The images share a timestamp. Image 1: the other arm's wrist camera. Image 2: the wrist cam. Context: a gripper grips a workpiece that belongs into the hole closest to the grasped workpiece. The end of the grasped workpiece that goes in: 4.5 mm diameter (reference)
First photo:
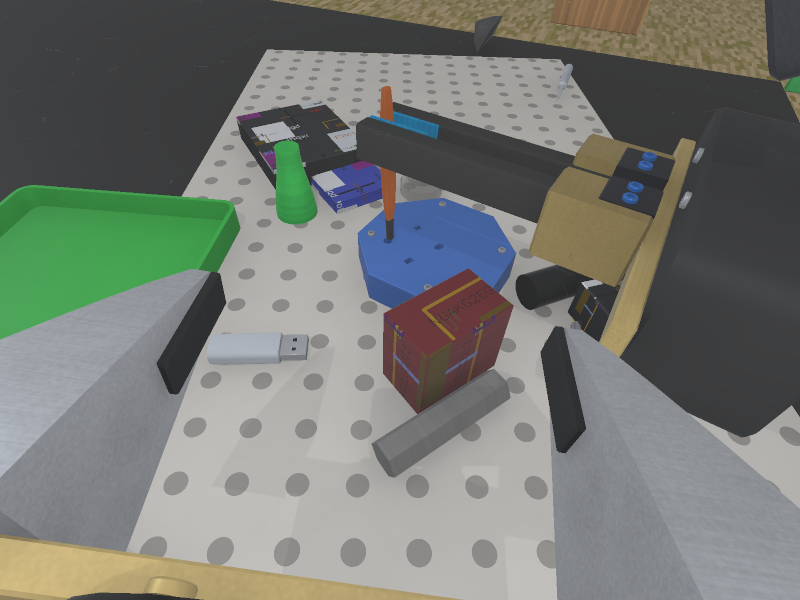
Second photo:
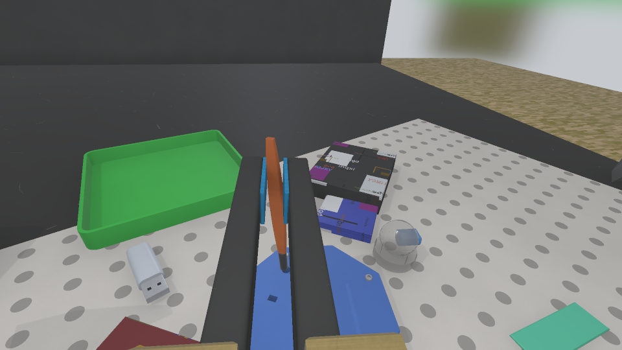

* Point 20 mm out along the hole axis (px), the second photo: (285, 244)
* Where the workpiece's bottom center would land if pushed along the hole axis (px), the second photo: (284, 272)
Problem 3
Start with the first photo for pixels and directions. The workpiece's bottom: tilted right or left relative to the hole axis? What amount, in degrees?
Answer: Right, 2 degrees
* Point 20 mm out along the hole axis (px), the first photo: (388, 210)
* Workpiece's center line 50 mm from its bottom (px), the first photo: (387, 154)
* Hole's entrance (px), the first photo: (387, 240)
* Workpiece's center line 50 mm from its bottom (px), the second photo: (276, 196)
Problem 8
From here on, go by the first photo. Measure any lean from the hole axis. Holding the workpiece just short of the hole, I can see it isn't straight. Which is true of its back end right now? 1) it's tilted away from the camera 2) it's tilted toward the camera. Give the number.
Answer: 2
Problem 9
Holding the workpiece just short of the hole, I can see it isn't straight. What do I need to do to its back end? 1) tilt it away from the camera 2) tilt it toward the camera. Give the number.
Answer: 1
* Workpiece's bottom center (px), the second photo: (284, 268)
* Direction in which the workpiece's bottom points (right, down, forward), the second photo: [0.02, 0.85, 0.53]
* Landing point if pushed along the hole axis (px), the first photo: (390, 243)
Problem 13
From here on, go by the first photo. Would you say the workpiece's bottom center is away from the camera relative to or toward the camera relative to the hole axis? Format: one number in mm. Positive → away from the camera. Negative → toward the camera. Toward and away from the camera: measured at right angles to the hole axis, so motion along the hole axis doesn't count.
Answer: -2.2
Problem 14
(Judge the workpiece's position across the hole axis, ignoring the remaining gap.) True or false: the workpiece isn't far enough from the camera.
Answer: True
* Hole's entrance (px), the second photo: (286, 269)
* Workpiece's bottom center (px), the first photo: (390, 237)
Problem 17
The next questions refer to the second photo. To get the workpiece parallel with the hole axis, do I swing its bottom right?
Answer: No
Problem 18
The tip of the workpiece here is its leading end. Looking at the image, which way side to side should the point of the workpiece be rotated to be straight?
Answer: Left
